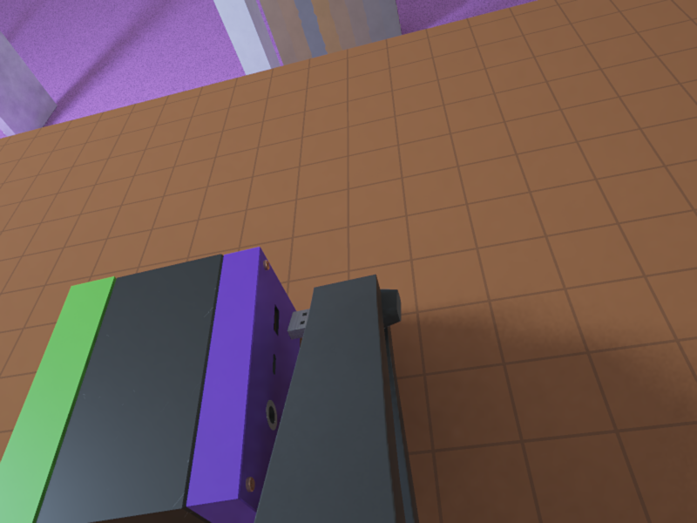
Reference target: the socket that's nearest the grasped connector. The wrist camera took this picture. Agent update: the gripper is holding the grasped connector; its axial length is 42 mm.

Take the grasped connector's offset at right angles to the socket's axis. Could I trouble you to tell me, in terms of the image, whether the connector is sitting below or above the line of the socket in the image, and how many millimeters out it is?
Below, 3.3 mm

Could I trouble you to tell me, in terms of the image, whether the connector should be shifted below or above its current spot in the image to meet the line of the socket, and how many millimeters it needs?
Above, 3.3 mm

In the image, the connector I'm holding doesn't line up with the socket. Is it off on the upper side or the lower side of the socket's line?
lower

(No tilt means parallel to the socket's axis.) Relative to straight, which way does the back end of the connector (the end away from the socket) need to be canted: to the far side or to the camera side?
Far side

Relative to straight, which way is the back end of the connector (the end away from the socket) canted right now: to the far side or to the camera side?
Camera side

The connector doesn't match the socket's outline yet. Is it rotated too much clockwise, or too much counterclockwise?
It's rotated too much clockwise.

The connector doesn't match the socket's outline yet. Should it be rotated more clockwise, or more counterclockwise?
It should be rotated more counterclockwise.

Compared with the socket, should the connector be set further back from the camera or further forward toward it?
Further back

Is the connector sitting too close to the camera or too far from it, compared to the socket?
Too close

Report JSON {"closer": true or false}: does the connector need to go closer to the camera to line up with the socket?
{"closer": false}
